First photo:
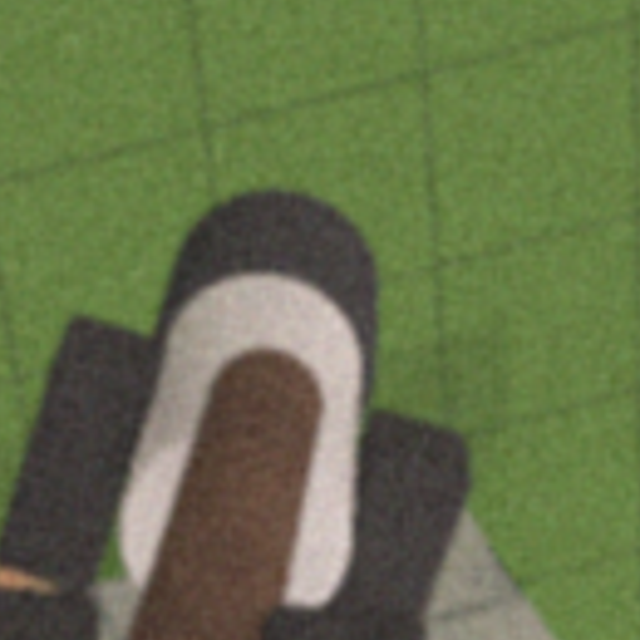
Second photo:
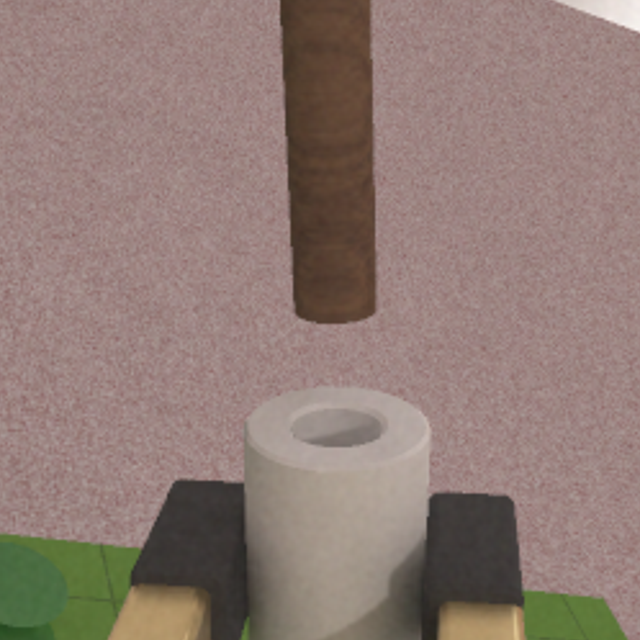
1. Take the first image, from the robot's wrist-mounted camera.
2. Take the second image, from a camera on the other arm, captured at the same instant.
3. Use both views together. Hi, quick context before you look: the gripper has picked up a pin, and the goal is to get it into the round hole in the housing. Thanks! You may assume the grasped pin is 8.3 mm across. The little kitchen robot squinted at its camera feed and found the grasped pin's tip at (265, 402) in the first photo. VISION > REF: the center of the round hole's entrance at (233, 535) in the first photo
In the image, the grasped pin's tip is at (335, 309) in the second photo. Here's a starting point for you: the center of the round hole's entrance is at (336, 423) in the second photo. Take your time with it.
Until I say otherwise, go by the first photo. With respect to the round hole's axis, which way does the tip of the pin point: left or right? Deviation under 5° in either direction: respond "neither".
neither
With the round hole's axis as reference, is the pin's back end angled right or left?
left
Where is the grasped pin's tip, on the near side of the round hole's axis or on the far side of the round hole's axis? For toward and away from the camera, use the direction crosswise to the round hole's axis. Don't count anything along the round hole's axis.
near side
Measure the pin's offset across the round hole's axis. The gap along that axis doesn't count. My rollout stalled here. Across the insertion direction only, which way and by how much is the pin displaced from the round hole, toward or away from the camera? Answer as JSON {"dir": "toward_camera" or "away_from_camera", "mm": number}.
{"dir": "toward_camera", "mm": 13}
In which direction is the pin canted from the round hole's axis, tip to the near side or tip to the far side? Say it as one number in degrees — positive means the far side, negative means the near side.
1
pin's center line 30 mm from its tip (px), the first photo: (221, 571)
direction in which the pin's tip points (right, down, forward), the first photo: [0.14, -0.33, 0.93]
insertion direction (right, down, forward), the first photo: [0.10, -0.36, 0.93]
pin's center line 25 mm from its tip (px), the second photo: (327, 54)
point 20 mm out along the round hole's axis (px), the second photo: (338, 215)
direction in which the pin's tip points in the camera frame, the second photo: [0.04, 0.92, 0.39]
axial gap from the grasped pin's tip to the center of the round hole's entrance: 6 mm
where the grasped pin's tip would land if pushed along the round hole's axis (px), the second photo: (335, 365)
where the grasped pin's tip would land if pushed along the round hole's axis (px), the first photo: (270, 372)
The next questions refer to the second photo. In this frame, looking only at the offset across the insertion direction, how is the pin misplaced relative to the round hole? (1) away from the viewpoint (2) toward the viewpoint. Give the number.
1
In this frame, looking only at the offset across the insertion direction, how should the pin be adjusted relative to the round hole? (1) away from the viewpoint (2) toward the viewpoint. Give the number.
2
